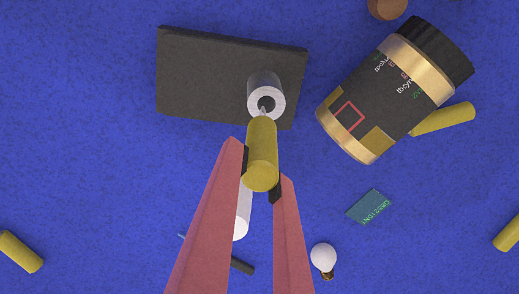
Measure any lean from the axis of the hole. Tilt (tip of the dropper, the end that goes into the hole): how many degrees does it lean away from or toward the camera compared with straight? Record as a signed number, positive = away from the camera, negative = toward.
3°

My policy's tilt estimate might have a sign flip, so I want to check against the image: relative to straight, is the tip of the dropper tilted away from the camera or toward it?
The tip is tilted away from the camera.

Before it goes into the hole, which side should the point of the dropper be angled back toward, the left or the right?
It should be angled back toward the left.

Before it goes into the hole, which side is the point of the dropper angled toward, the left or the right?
It's angled toward the right.

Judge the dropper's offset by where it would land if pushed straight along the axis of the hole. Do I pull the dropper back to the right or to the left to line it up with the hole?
right

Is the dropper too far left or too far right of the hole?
left
